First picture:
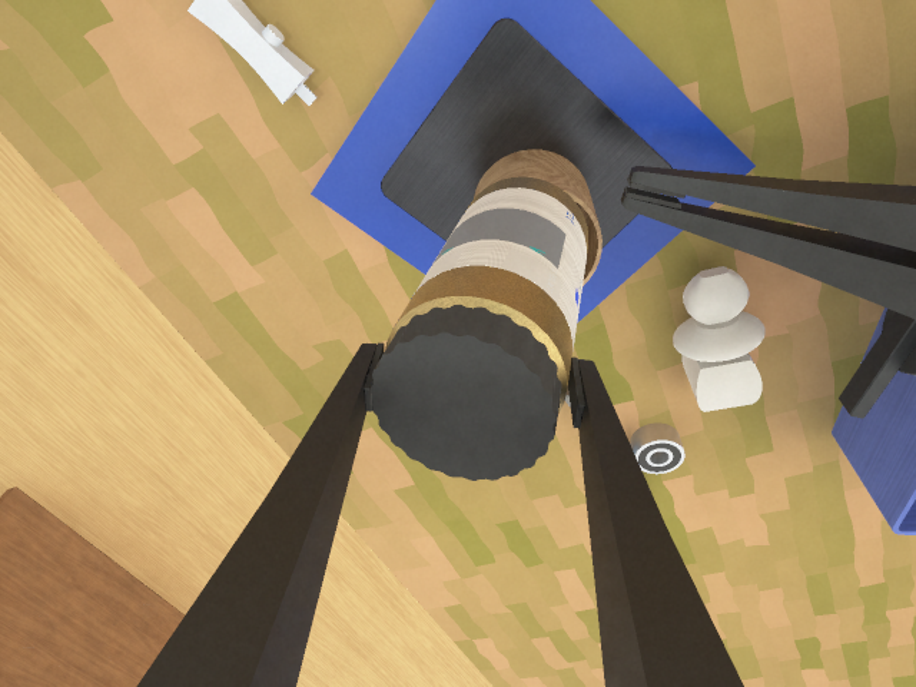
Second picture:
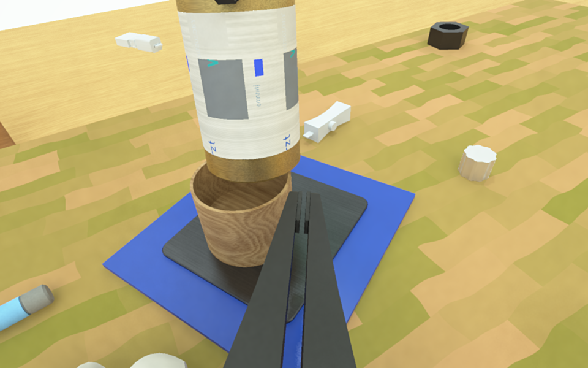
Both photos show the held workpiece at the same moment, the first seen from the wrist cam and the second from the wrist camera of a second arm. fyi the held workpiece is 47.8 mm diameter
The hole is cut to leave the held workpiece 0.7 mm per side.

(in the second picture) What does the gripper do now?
Tilt the held workpiece's back end 2.2 deg left and 9.7 deg toward the camera, pivoting on its leading end. Move the held workpiece 8 mm left and 4 mm toward the camera. Then slide it straight in.
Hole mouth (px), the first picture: [534, 250]
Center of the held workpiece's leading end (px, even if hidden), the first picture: [524, 237]
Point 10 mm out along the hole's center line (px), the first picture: [535, 262]
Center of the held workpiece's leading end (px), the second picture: [254, 161]
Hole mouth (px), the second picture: [240, 177]
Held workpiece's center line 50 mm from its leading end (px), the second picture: [243, 61]
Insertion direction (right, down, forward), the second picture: [0.05, 0.75, 0.66]
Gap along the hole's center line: 6 mm
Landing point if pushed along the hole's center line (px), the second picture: [255, 170]
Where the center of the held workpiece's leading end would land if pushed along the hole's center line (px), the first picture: [523, 231]
